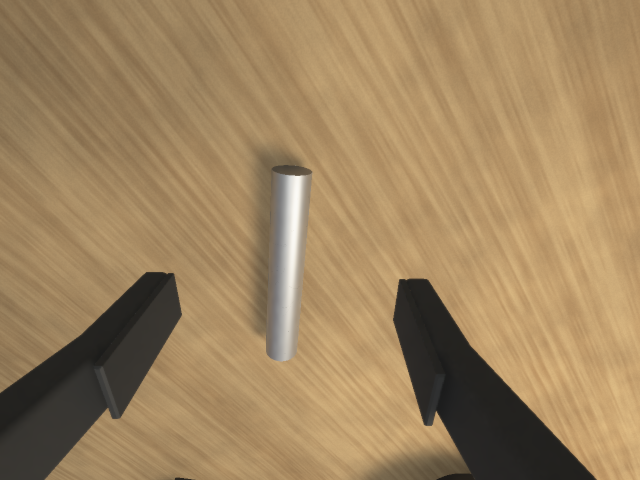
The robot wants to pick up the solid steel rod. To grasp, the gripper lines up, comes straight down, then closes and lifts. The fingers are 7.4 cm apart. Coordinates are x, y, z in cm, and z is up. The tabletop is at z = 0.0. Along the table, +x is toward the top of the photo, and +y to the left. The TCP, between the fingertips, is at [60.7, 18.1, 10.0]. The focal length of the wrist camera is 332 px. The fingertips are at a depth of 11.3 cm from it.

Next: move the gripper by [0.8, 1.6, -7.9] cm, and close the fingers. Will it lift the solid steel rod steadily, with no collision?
No.

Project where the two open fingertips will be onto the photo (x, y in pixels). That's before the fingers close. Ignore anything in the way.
[203, 198] and [338, 201]

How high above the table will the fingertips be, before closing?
2.1 cm

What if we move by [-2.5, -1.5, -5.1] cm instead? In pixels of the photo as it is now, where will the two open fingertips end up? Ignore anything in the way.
[255, 277] and [400, 281]

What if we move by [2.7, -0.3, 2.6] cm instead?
[129, 263] and [443, 271]

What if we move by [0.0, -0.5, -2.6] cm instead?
[215, 257] and [394, 261]

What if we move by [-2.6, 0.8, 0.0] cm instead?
[171, 352] and [368, 357]

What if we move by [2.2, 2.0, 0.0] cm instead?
[102, 235] and [339, 241]

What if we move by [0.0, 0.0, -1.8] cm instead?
[197, 267] and [386, 271]

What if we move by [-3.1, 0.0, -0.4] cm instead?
[197, 355] and [385, 359]

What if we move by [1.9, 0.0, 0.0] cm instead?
[167, 242] and [401, 249]
